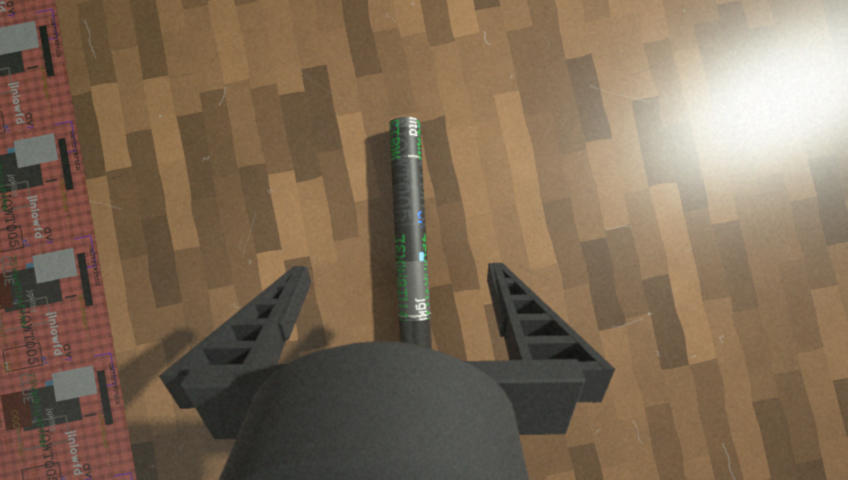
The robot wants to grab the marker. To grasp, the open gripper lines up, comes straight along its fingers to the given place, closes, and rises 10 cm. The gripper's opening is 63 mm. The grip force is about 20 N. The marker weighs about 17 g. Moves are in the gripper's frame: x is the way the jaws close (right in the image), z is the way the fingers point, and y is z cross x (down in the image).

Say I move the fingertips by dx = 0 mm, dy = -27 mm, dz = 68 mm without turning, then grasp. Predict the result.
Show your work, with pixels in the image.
Open fingertips: (336, 139) and (470, 136)
Their height above the table: 24 mm
Way in: clear.
Between the pads: nothing. They close 7 mm short of it.
Answer: The fingers miss it, and close on air.

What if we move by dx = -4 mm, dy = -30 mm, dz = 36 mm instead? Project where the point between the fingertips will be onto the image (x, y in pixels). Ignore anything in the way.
(389, 155)

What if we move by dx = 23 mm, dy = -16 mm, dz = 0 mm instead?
(464, 233)
